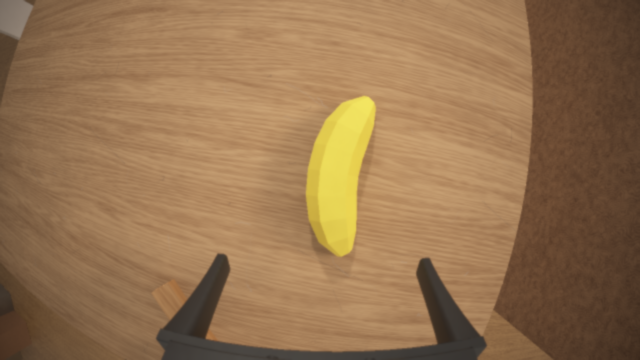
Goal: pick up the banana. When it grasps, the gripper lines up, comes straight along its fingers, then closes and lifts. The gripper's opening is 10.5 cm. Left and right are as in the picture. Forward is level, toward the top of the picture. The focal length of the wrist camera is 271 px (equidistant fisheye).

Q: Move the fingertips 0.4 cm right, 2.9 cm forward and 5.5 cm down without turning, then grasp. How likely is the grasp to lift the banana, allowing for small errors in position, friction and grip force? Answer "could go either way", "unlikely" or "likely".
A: likely

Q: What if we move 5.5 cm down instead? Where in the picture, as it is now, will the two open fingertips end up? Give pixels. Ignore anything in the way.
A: (253, 239) and (394, 242)

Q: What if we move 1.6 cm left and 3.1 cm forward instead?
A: (200, 206) and (393, 211)
